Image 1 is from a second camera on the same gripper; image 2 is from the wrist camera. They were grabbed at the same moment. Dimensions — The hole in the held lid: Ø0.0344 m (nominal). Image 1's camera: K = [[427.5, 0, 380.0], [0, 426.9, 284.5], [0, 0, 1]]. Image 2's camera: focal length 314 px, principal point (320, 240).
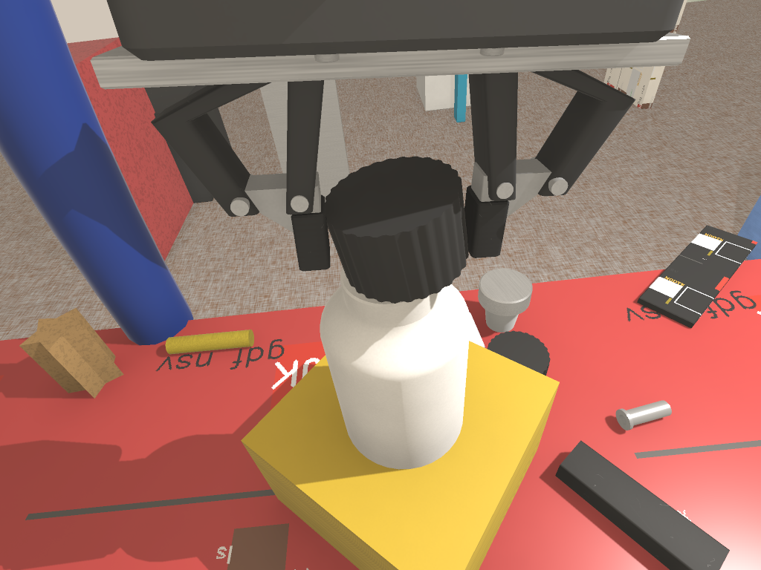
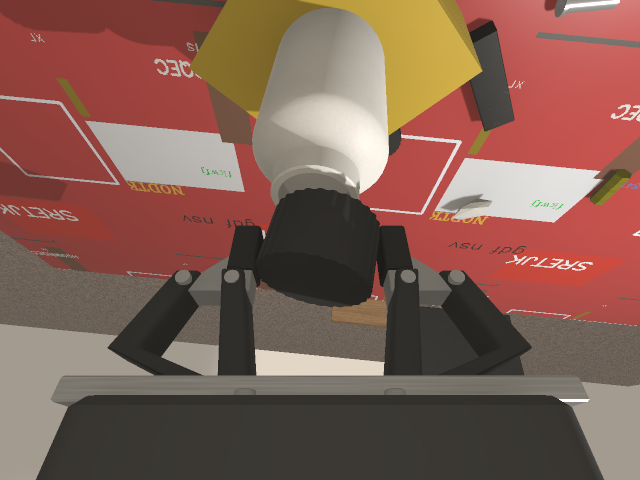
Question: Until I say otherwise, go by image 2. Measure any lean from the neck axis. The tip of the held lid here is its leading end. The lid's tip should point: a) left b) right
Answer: a

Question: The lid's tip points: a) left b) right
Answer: b
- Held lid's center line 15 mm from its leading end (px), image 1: (396, 219)
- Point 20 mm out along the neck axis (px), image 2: (309, 244)
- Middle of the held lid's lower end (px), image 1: (405, 257)

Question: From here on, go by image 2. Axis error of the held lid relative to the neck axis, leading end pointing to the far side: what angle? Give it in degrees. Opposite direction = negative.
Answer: -1
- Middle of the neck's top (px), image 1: (389, 270)
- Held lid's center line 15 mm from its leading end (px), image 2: (318, 259)
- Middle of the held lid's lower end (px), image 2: (326, 224)
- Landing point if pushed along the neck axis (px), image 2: (328, 207)
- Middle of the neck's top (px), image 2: (314, 199)
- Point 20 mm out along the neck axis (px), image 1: (384, 220)

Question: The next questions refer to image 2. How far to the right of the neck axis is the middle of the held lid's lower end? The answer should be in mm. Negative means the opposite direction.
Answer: 5.6
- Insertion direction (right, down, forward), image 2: [0.08, -0.84, 0.54]
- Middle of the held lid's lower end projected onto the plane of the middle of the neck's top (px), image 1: (406, 276)
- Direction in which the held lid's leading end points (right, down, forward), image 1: [0.21, 0.70, 0.68]

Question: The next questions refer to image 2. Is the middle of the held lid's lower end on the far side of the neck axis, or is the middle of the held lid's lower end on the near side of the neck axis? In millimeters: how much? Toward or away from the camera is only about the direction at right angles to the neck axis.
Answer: 4.0 mm to the far side
